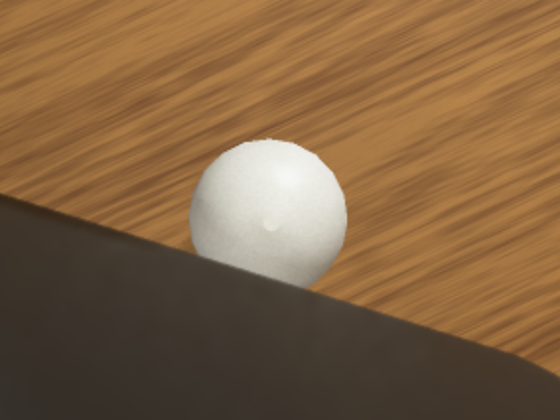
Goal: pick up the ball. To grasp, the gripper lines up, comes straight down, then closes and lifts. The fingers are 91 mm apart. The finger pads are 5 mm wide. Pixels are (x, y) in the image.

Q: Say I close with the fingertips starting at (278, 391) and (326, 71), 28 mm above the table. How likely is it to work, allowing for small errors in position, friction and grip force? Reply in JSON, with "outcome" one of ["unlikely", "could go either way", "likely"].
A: {"outcome": "could go either way"}
